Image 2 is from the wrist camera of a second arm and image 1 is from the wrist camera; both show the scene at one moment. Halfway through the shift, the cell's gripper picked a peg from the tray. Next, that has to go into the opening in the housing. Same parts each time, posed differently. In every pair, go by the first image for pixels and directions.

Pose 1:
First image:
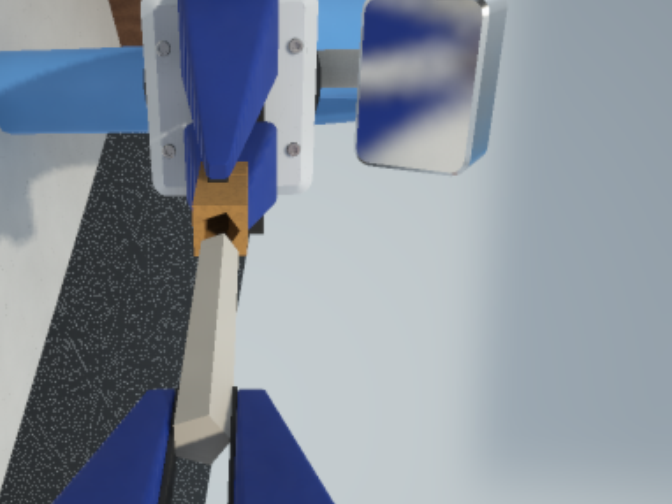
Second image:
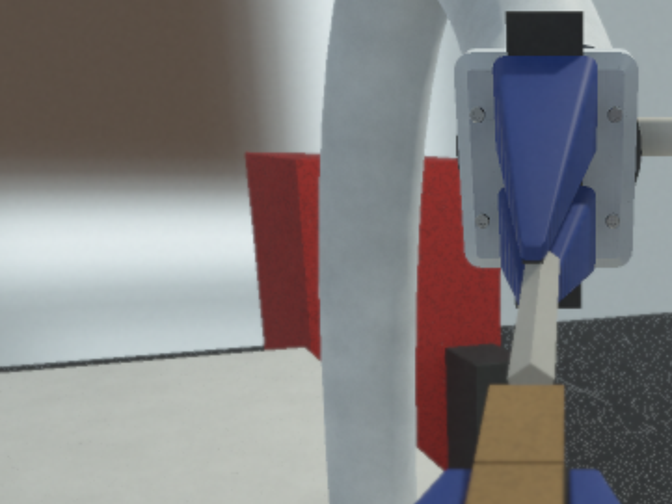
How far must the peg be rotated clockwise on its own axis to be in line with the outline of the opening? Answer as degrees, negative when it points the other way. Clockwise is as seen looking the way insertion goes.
0
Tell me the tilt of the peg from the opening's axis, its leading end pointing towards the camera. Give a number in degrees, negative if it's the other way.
0
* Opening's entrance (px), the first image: (220,231)
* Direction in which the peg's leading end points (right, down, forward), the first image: [0.03, -0.52, 0.85]

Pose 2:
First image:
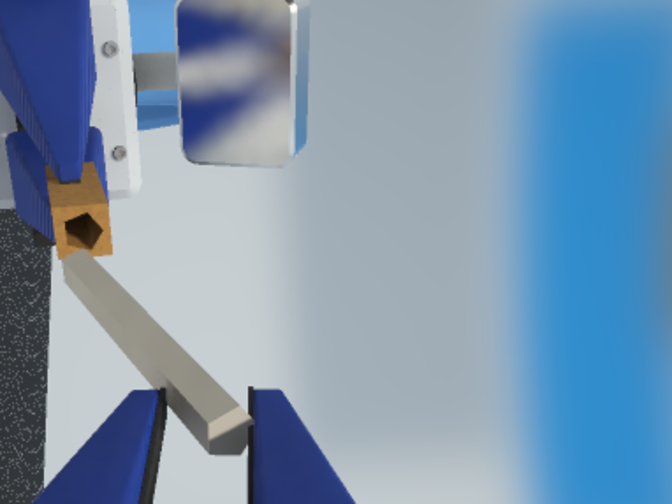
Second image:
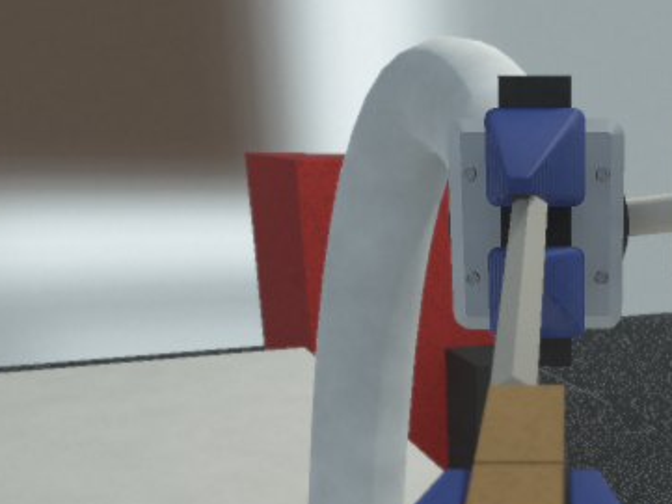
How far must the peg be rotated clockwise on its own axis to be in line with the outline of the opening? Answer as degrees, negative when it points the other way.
0
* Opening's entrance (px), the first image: (82,232)
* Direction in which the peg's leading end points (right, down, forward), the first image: [-0.43, -0.45, 0.78]

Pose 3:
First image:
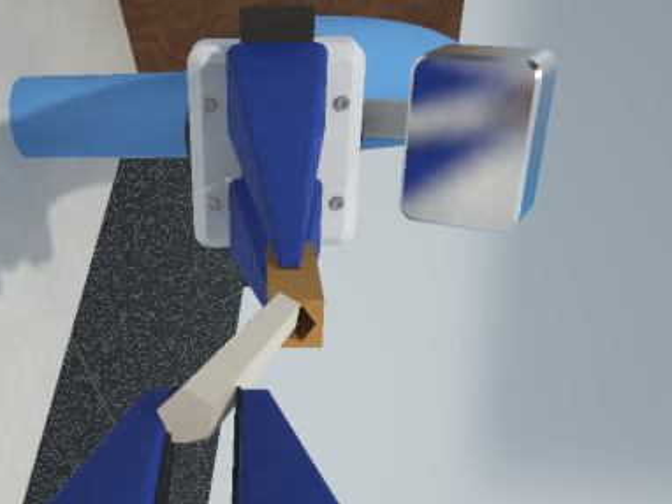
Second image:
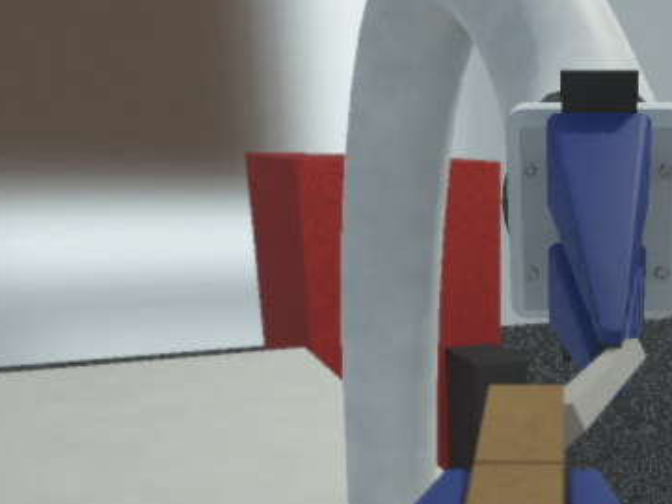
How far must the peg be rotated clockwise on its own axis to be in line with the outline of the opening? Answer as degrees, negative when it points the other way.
+27
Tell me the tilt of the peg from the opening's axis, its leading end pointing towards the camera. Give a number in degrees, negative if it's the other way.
-14
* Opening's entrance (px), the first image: (296,324)
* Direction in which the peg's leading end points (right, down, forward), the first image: [0.24, -0.31, 0.92]
